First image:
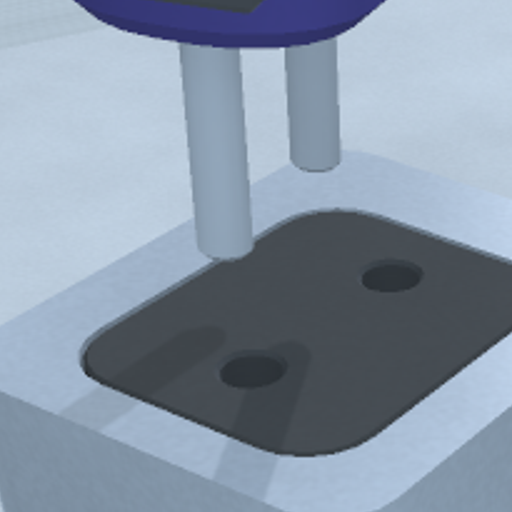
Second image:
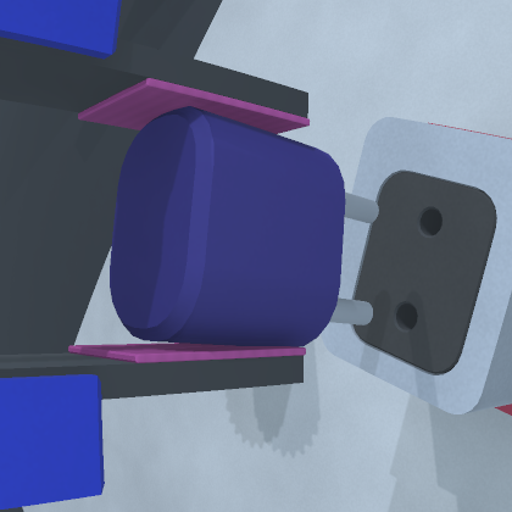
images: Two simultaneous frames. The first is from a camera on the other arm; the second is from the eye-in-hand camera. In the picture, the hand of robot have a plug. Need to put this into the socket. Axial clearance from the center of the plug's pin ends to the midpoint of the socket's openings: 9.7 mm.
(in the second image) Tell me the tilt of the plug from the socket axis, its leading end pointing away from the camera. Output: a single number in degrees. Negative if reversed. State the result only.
1
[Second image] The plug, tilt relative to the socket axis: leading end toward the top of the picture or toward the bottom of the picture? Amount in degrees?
4° down
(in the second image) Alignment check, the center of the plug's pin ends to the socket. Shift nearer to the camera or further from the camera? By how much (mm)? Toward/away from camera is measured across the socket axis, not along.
4.1 mm nearer
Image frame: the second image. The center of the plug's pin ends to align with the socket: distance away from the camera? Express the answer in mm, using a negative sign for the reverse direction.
-4.1
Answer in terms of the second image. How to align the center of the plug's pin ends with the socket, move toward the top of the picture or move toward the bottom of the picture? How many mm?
0.6 mm down
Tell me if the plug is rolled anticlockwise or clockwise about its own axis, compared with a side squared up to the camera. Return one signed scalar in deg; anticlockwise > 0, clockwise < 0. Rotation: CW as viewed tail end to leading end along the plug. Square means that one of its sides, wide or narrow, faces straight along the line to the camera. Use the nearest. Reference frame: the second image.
11
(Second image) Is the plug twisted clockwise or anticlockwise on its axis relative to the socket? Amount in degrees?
17° anticlockwise
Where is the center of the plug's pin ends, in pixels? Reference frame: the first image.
[273, 206]
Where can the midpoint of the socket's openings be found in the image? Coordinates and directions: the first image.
[323, 319]
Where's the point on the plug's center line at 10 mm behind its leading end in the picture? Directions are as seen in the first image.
[266, 91]
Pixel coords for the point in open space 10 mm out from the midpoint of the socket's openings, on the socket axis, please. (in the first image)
[313, 216]
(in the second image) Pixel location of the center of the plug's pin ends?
[368, 262]
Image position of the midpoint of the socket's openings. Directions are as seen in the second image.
[417, 270]
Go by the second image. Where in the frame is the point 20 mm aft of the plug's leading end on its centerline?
[290, 247]
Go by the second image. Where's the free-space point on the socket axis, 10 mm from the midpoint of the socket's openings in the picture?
[384, 267]
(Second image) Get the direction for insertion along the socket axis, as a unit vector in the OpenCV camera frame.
[0.66, 0.01, 0.75]
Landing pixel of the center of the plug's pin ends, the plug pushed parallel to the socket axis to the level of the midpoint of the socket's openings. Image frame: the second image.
[401, 265]
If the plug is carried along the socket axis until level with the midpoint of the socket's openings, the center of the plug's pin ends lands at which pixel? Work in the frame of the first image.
[284, 307]
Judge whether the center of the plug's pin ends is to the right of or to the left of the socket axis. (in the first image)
Left
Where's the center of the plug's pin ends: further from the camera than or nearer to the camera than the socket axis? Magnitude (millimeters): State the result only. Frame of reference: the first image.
2.6 mm further
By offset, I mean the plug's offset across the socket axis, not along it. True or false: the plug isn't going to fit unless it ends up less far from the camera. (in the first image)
True
